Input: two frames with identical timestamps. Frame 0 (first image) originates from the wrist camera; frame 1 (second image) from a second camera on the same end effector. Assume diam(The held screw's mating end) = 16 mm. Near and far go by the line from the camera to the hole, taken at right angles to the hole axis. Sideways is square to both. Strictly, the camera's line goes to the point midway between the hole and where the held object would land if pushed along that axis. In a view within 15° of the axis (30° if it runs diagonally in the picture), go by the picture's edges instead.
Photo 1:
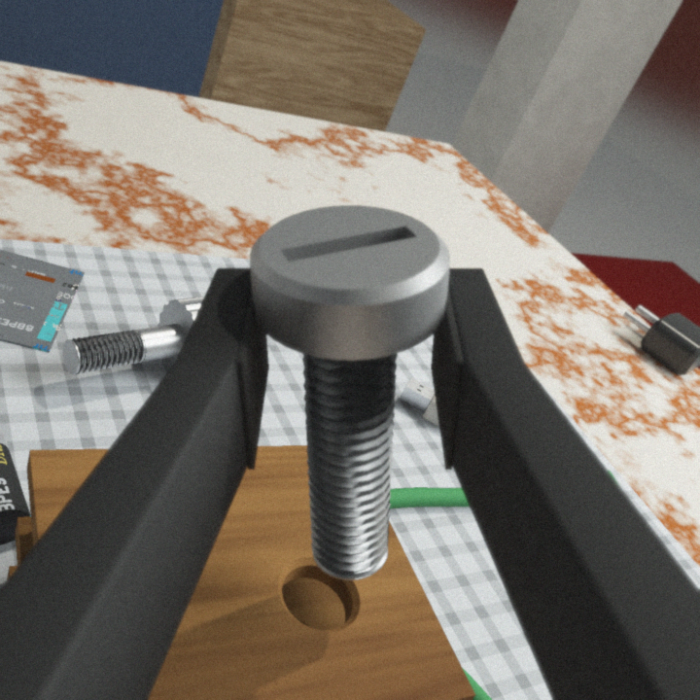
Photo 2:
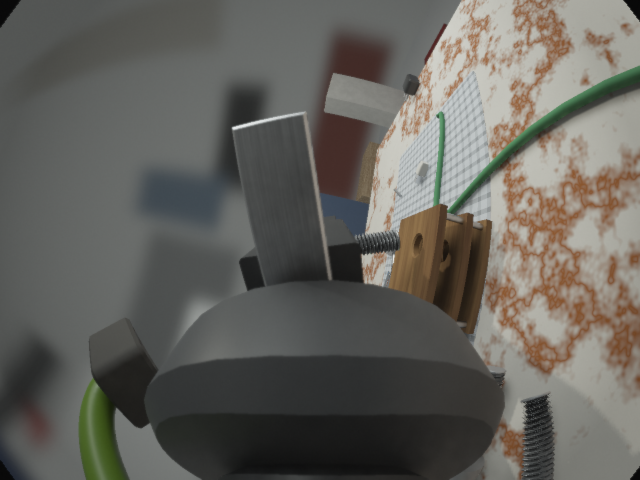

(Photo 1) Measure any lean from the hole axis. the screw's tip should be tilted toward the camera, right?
yes
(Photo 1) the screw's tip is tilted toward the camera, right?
no
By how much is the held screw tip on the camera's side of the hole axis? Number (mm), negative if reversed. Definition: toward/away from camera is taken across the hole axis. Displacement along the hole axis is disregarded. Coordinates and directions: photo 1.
0.8
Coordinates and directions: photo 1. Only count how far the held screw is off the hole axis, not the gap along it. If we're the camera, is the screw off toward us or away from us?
toward us
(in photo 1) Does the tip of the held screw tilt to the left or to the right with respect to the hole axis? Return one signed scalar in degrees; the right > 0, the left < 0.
19
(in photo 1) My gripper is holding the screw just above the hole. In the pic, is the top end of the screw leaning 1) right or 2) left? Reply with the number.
2
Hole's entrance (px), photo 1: (319, 593)
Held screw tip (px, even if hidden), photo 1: (349, 550)
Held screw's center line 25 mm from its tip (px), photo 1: (349, 461)
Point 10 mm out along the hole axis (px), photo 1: (335, 564)
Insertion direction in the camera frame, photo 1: [-0.35, 0.77, 0.54]
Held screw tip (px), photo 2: (397, 240)
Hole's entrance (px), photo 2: (416, 245)
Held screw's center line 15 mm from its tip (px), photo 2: (377, 242)
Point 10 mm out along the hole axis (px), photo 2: (404, 242)
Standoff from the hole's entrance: 16.5 mm
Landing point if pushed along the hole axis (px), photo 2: (417, 244)
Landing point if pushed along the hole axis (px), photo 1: (323, 598)
